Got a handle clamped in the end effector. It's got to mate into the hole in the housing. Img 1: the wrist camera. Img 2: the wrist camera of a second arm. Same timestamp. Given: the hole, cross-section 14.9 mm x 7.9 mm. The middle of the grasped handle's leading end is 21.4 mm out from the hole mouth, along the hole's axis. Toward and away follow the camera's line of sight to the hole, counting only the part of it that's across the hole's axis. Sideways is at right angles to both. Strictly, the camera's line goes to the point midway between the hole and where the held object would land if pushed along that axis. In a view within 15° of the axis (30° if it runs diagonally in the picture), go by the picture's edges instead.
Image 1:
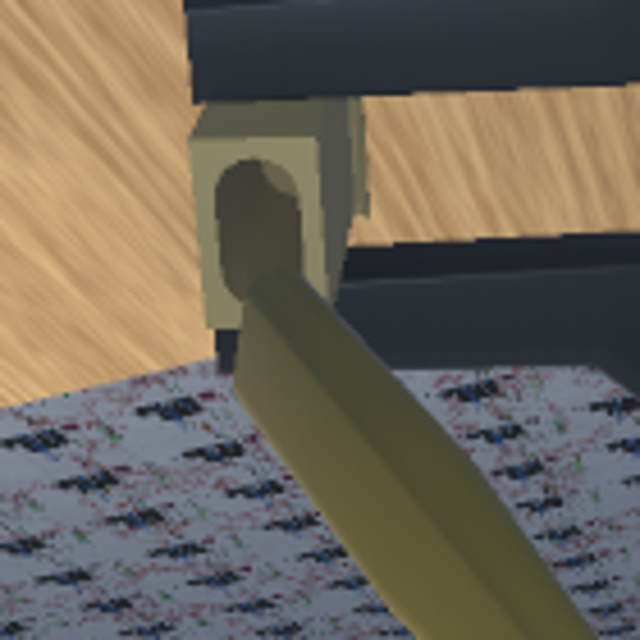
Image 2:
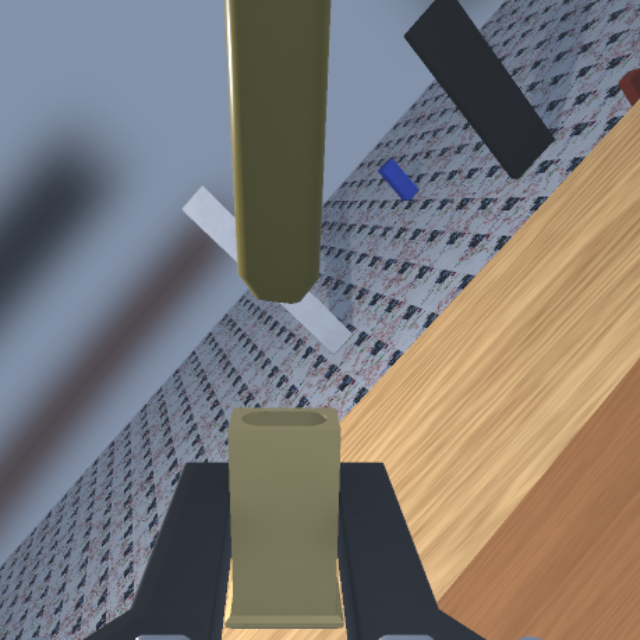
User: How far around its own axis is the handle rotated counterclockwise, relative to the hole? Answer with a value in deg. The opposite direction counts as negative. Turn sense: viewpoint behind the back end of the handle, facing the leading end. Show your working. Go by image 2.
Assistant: Across its leading end, its midline runs from (255, 293) to (302, 299)
Matched to the hole, that would run from (254, 296) to (302, 296)
So it's rolled about 13° clockwise
Final answer: -13
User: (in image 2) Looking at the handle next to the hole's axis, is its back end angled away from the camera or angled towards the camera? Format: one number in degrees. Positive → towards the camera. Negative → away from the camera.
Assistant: 22
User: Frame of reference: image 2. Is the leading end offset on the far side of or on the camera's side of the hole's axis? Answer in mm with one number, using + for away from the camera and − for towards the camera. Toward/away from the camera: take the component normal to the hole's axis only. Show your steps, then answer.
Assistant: Image 2: leading end at (278, 296), hole at (284, 418)
Image 1: leading end at (260, 326), hole at (260, 234)
Let g be the gap along the axis, d the offset away from image 2's camera, and s the offset to the right in image 2
s ≈ -1.0 mm
In image 2 it looks 19.4 mm out along the axis: 0.94 g + 0.33 d = 19.4
In image 1 it looks 2.5 mm across the axis (right is positive): -0.93 d - 0.38 s = 2.5
Solving: g = 21.4 mm, d = -2.3 mm
Final answer: -2.3
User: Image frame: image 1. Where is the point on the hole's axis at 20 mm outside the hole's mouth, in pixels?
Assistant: (234, 310)
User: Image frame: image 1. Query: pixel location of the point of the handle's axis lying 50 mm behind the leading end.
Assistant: (465, 577)
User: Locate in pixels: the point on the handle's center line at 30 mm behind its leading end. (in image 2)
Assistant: (277, 90)
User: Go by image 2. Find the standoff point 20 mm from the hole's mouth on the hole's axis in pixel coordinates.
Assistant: (284, 302)
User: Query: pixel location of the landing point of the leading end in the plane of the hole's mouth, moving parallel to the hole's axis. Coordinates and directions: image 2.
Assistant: (278, 422)
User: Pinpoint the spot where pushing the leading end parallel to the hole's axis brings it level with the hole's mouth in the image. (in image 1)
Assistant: (285, 243)
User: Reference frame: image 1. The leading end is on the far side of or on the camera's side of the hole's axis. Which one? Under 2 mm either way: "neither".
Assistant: neither
